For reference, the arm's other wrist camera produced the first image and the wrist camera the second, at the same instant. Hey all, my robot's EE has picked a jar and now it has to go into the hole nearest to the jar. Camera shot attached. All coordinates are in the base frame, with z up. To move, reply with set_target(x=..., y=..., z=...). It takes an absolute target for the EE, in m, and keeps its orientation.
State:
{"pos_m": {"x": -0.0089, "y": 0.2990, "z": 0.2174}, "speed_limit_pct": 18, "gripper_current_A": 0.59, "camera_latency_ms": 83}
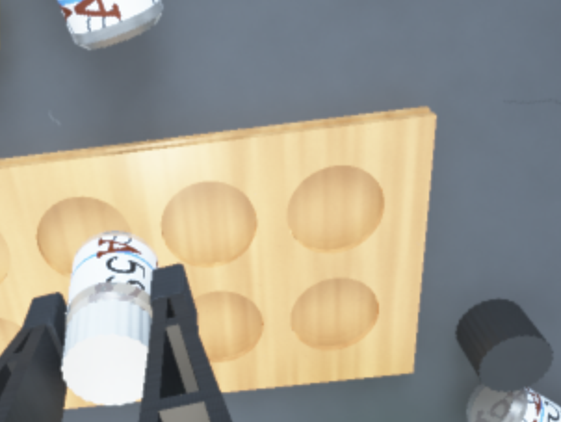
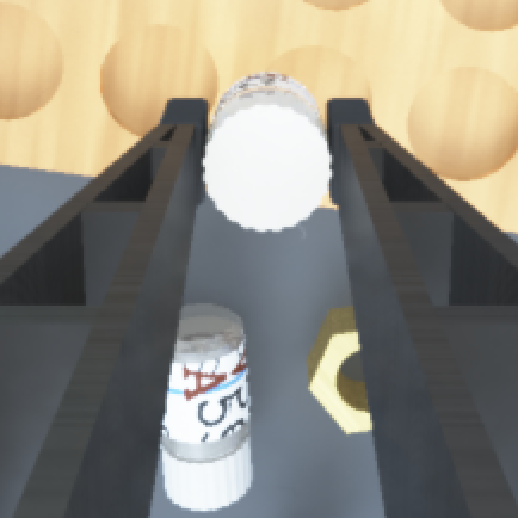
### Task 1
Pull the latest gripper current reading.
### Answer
0.59 A
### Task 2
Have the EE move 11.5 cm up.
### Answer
set_target(x=-0.0089, y=0.2990, z=0.3324)
